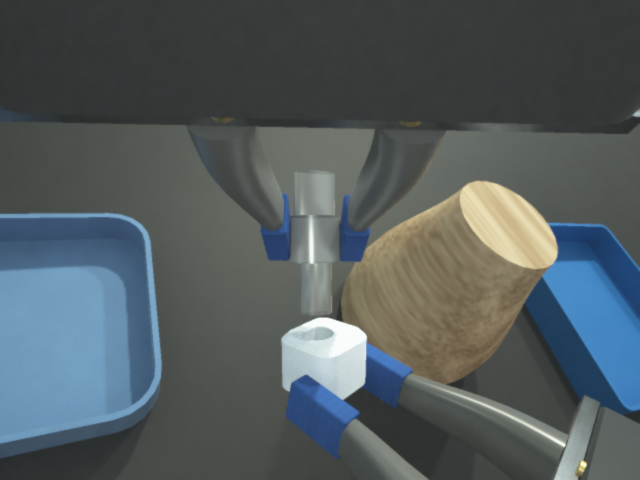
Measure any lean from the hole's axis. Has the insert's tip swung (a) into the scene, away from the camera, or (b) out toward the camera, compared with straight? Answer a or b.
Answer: b
